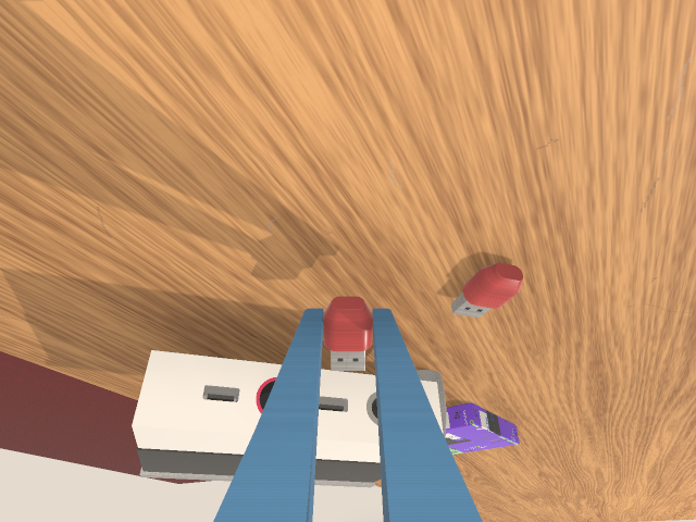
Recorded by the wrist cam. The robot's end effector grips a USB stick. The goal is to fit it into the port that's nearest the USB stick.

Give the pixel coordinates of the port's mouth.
(332, 403)
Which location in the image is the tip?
(348, 366)
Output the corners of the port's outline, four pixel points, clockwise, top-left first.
(316, 395), (347, 398), (347, 412), (316, 409)
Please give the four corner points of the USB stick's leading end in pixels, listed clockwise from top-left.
(331, 361), (364, 361), (365, 371), (330, 371)
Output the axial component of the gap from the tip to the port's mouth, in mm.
24
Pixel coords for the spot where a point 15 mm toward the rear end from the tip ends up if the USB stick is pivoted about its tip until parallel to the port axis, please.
(361, 349)
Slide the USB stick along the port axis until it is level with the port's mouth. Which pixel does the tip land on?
(329, 388)
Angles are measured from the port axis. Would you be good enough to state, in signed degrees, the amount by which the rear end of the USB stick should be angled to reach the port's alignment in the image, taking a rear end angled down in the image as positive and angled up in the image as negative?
+20.3°
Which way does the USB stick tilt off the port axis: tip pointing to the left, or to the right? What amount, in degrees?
16.5° right
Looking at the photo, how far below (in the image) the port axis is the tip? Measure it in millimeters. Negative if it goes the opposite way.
-6
